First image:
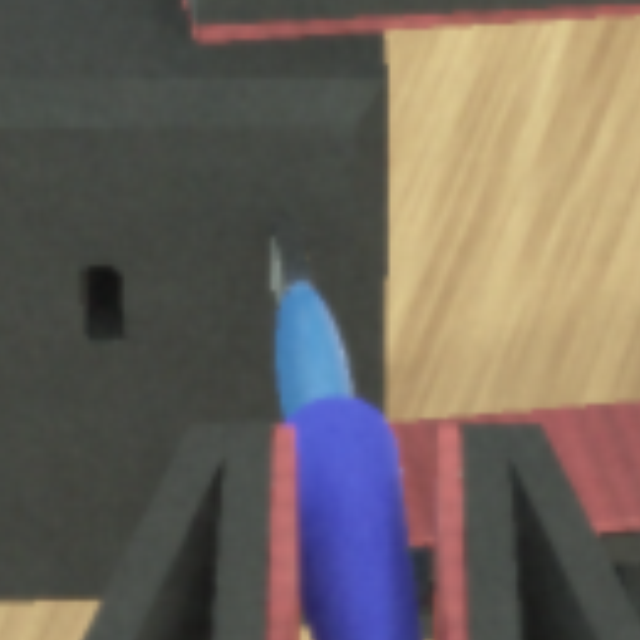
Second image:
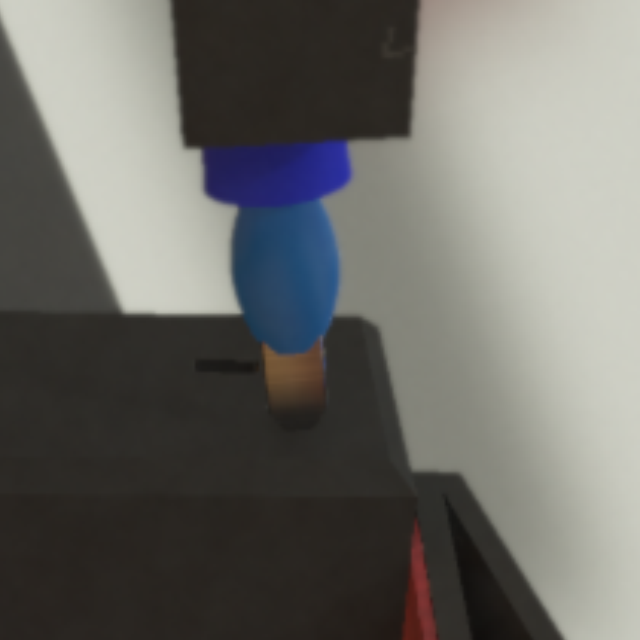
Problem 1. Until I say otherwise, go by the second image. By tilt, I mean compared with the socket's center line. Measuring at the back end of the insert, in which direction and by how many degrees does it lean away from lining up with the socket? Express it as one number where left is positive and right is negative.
+7°
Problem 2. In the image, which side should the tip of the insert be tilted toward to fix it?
Left
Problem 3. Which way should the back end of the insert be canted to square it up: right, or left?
It should be canted right.
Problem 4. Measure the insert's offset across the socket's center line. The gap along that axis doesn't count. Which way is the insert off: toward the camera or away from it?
Toward the camera, 9.5 mm.
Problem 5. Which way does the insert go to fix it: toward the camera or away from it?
Away from the camera, 9.5 mm.
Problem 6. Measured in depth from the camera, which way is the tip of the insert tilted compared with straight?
Away from the camera
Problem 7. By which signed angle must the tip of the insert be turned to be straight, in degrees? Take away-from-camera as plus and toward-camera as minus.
-7°
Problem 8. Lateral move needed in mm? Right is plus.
-5.4 mm
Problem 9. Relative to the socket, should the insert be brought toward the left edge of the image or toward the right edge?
It should be brought toward the left edge.
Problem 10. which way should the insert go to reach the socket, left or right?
left
